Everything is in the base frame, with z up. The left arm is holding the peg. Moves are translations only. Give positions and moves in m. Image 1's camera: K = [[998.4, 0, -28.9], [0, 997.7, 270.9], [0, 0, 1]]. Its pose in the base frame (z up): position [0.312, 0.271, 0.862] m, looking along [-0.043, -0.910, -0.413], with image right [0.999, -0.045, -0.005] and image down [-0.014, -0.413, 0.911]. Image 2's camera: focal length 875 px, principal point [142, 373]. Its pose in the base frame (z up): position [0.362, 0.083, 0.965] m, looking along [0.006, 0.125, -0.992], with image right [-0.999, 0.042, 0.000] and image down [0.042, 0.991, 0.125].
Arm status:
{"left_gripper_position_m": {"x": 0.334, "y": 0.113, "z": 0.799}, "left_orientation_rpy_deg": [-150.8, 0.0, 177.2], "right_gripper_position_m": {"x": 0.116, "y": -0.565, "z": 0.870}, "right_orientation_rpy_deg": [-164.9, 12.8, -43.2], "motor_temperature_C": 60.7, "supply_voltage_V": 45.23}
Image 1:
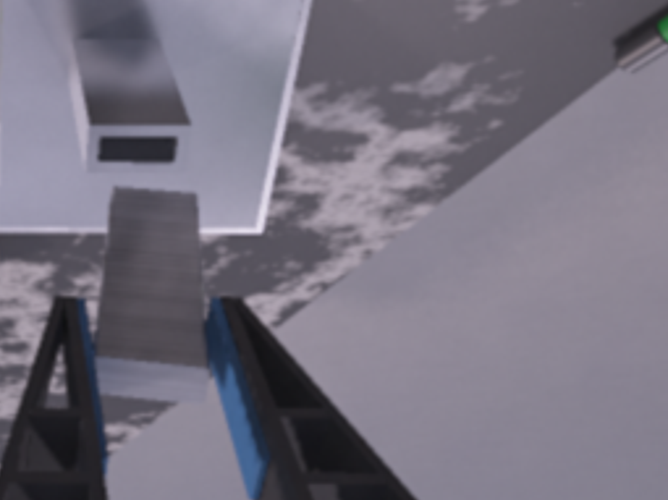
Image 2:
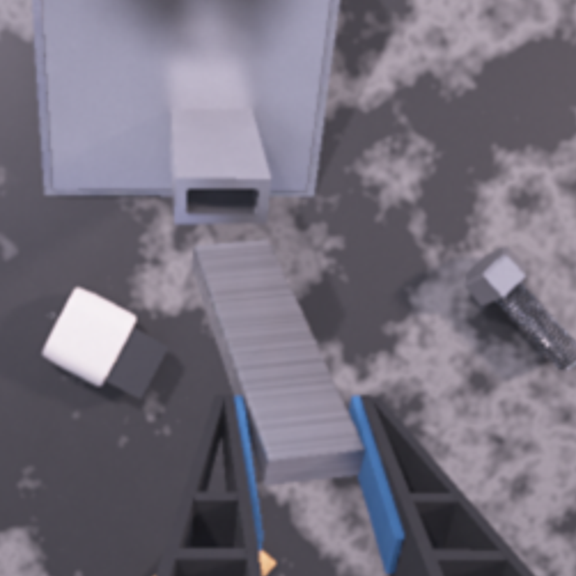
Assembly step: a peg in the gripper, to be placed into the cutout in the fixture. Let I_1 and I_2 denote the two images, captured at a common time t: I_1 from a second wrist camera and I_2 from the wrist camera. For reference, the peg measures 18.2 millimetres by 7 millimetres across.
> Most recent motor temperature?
60.7 C
